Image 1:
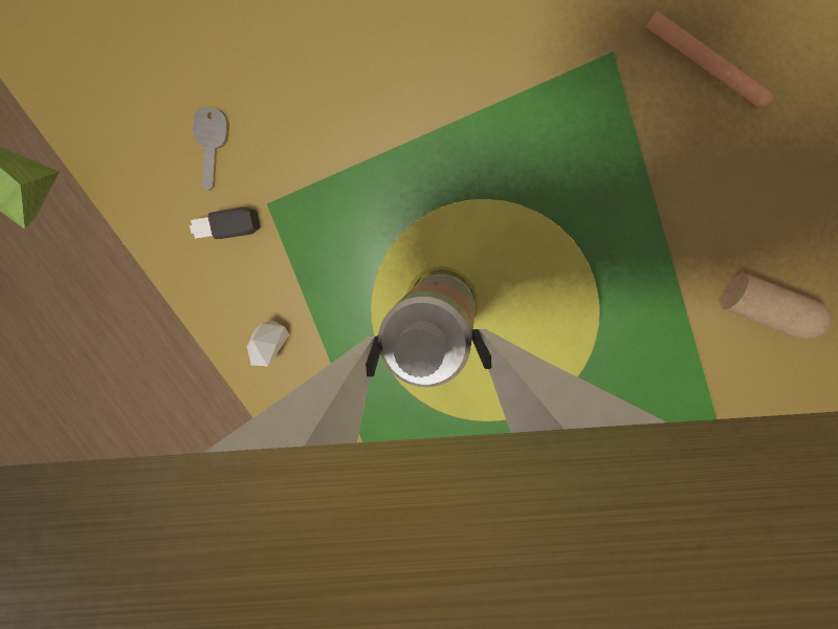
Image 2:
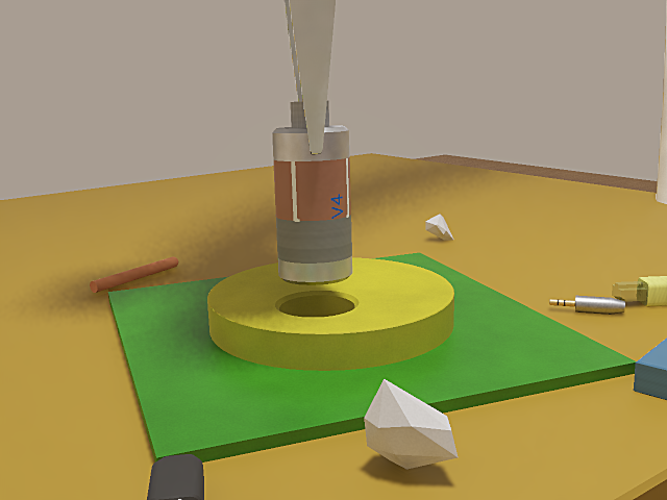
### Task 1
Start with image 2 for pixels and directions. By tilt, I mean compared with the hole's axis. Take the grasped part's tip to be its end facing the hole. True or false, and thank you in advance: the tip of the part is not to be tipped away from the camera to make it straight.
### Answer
False

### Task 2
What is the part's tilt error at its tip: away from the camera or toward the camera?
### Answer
The tip is off by 3° toward the camera.

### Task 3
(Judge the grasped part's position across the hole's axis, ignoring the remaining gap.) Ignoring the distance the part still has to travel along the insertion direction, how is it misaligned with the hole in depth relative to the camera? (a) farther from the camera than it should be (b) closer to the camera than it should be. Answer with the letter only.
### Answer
a

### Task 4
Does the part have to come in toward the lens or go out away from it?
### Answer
in
